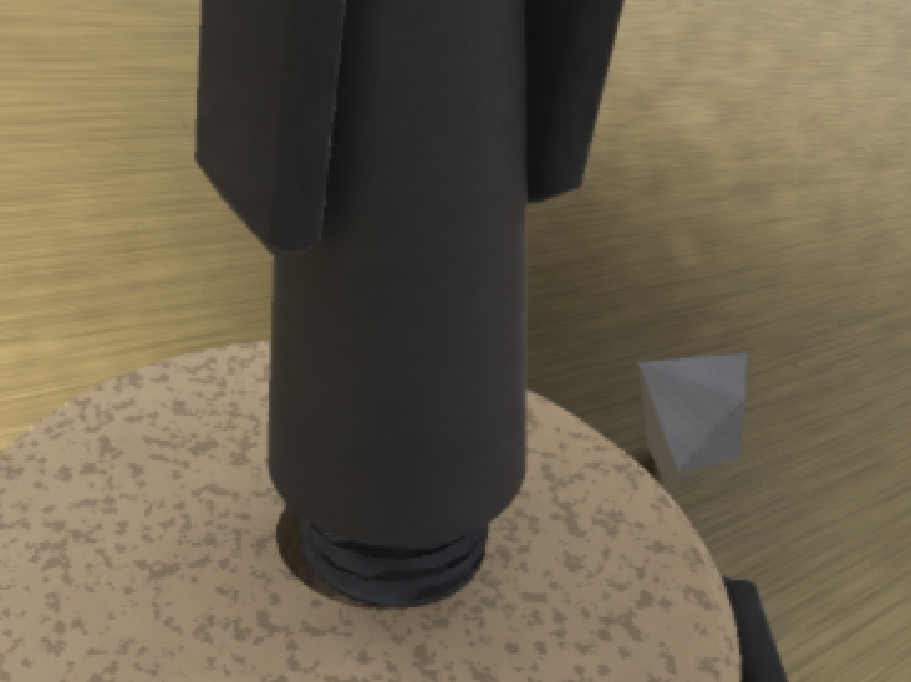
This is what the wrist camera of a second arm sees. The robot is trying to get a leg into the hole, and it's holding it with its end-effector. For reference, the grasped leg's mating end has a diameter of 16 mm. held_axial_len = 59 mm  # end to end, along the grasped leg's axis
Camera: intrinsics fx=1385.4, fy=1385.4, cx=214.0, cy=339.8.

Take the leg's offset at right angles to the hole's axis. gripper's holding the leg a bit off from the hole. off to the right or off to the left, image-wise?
to the right

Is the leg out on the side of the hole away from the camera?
No

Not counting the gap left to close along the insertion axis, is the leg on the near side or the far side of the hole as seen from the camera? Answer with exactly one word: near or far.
near

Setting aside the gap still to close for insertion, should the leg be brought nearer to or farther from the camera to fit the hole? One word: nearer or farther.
farther

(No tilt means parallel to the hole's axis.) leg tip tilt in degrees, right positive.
4
